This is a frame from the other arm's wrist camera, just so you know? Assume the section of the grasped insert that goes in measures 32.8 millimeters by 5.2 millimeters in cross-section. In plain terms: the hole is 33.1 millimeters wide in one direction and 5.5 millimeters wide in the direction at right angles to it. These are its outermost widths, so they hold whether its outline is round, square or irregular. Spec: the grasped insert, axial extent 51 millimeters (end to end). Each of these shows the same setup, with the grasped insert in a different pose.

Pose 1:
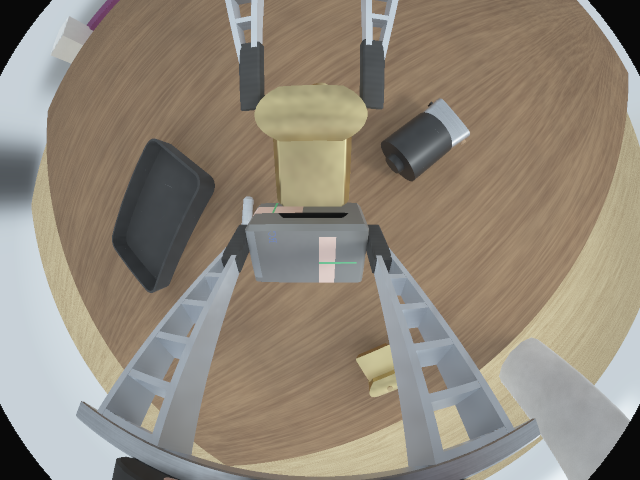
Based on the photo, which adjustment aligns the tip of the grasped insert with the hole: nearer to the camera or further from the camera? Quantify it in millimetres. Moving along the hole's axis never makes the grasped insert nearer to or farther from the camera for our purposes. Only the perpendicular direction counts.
0.0 mm
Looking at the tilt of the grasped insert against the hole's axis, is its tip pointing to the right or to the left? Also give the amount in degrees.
0 degrees
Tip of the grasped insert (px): (312, 204)
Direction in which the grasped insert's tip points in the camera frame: [0.00, 0.85, 0.53]

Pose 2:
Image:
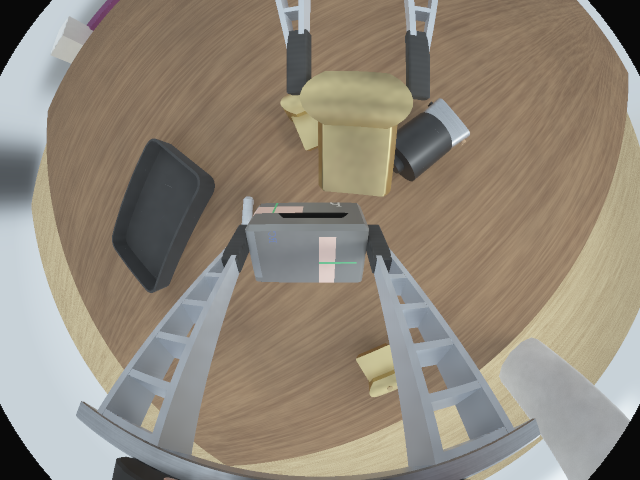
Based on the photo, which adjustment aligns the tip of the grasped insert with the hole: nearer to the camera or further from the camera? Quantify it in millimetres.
1.4 mm nearer
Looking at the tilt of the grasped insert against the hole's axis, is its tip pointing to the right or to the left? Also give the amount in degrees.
0 degrees
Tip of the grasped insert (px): (353, 191)
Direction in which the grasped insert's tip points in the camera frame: [0.00, 0.84, 0.55]

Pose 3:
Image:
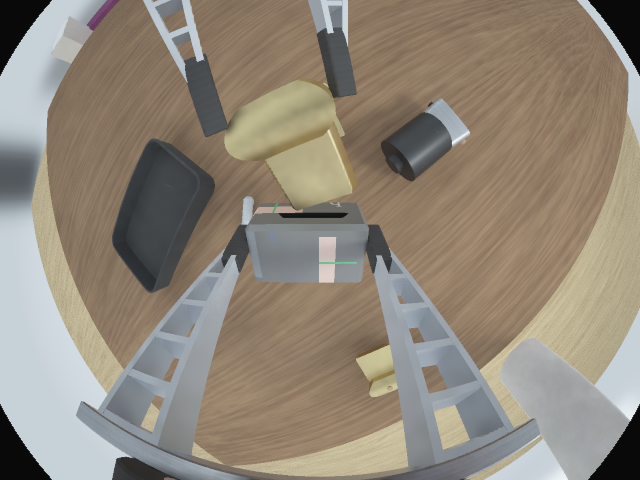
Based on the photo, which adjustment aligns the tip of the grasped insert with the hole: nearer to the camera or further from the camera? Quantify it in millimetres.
0.4 mm further
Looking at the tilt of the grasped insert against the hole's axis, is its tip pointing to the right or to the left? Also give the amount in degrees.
22 degrees right
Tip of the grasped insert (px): (323, 199)
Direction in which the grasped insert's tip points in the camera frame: [0.38, 0.67, 0.64]
